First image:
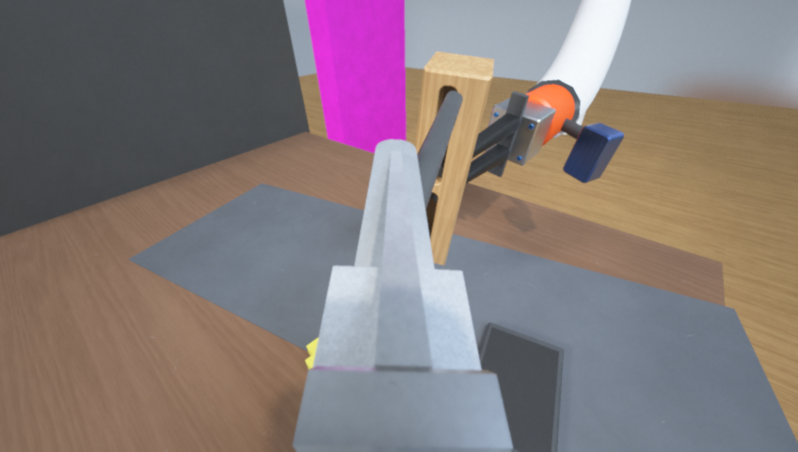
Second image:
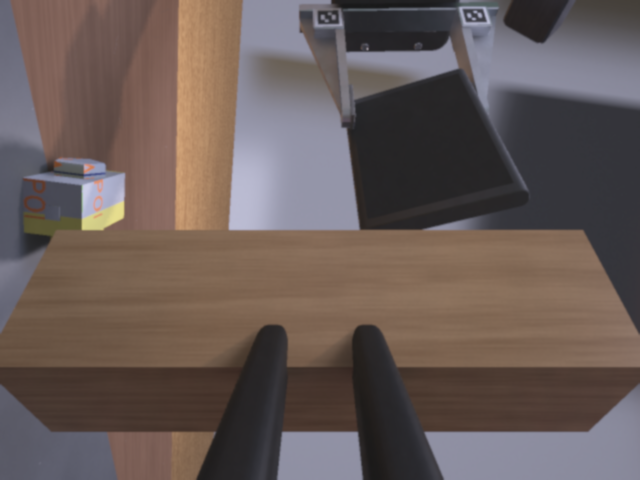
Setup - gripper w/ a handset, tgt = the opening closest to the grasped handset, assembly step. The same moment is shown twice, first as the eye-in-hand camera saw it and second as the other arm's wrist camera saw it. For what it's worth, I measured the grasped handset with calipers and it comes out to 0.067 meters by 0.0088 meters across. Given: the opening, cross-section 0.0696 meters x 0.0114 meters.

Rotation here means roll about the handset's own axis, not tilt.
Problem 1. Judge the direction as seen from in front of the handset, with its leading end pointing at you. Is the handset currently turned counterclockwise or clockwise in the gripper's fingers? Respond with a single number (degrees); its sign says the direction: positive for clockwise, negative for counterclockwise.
-18

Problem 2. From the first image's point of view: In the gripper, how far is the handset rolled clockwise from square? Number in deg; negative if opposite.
18

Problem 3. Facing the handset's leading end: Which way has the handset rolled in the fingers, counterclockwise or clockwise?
Counterclockwise
